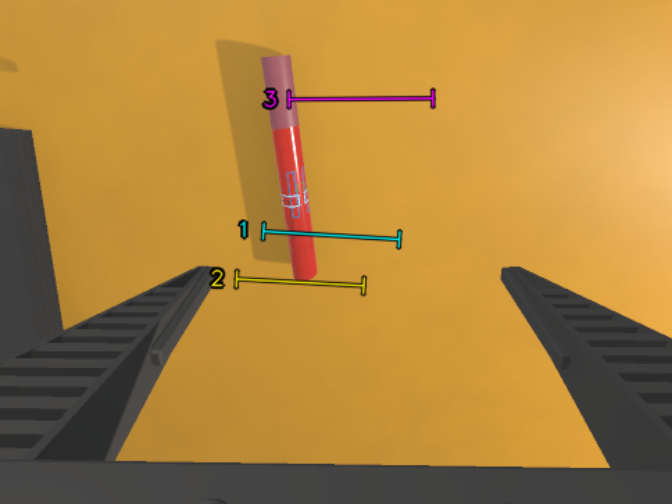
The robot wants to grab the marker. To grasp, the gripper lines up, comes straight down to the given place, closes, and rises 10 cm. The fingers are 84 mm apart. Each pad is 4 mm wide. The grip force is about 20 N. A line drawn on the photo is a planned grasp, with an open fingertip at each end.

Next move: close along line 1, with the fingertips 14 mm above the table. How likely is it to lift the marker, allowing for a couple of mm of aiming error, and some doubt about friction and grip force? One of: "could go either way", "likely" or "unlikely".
unlikely
